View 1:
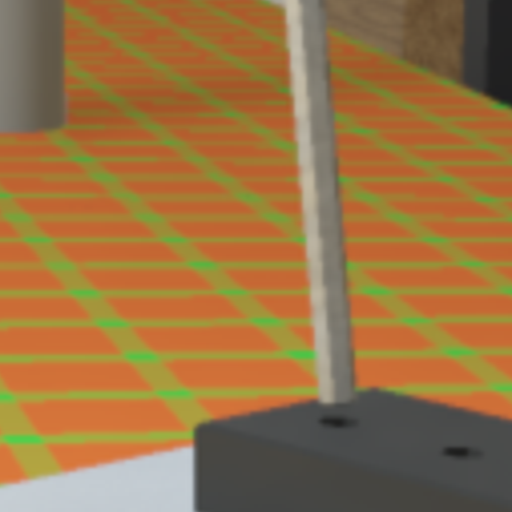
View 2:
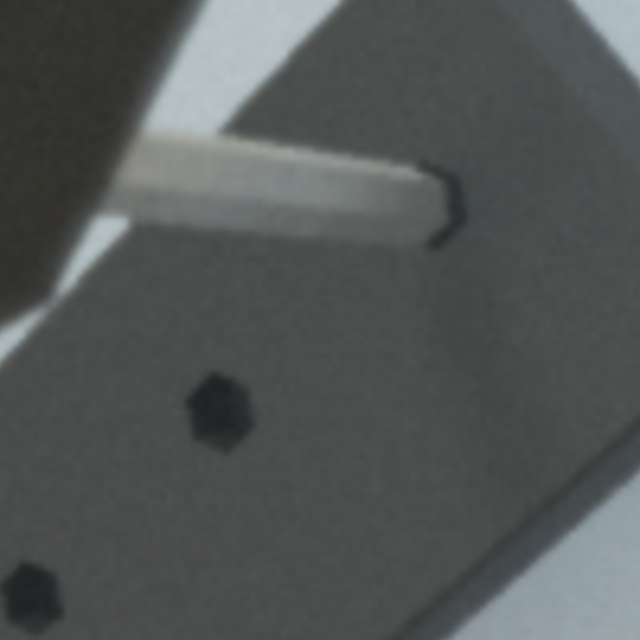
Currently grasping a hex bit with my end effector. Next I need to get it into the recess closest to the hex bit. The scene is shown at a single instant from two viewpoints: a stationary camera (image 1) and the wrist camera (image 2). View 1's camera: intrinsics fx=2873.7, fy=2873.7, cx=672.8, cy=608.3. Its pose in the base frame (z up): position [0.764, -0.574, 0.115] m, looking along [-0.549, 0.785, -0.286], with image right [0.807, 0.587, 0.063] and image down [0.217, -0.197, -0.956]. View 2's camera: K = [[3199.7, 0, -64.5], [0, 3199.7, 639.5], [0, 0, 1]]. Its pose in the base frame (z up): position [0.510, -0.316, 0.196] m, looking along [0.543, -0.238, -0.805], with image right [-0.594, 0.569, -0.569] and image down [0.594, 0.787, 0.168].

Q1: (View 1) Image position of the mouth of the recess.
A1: (339, 422)
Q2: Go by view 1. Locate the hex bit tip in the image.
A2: (339, 403)
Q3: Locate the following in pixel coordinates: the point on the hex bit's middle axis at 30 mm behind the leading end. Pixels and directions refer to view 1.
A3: (314, 107)
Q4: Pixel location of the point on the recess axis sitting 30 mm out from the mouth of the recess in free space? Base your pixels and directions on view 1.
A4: (348, 129)
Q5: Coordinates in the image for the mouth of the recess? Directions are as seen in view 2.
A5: (429, 206)
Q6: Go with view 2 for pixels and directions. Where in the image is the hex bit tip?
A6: (414, 207)
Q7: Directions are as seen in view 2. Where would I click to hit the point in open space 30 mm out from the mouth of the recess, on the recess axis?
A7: (122, 247)
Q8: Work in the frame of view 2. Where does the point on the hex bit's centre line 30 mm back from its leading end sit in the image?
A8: (186, 177)
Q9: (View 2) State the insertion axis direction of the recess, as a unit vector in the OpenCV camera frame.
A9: [0.57, -0.17, 0.81]
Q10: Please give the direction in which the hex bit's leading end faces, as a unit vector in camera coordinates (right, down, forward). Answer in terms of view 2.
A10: [0.45, -0.08, 0.89]
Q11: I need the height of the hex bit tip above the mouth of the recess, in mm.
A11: 1.9 mm
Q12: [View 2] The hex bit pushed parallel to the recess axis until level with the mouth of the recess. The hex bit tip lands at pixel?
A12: (431, 205)
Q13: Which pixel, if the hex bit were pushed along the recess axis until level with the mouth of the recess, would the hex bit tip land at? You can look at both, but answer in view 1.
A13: (338, 421)
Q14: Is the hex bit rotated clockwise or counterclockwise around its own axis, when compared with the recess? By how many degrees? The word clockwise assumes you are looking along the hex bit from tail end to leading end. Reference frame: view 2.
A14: clockwise, 3.5 degrees
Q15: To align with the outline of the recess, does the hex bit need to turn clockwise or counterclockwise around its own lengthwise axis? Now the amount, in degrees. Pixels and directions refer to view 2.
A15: counterclockwise, 3.5 degrees
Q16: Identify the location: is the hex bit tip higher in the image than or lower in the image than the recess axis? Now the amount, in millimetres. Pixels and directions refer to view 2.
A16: 0.0 mm
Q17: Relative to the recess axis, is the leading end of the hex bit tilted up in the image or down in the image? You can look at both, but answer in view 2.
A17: down
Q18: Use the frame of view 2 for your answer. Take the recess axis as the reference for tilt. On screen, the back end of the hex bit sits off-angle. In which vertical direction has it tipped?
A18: Up
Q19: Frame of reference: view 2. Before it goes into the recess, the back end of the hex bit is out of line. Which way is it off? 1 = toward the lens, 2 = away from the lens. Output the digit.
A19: 1
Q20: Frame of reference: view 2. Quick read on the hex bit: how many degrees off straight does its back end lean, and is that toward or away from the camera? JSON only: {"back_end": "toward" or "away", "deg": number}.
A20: {"back_end": "toward", "deg": 8.4}
